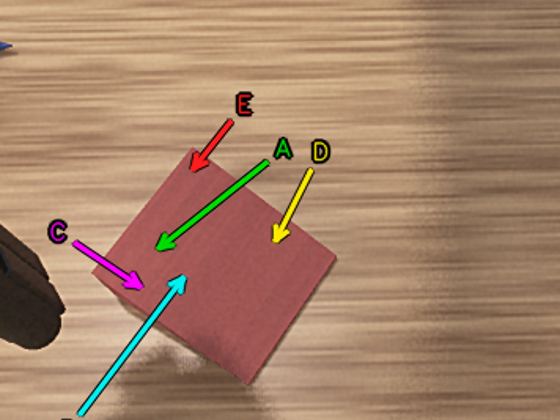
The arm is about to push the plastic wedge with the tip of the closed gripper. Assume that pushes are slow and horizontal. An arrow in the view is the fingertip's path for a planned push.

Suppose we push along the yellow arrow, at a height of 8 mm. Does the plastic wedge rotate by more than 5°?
Yes.
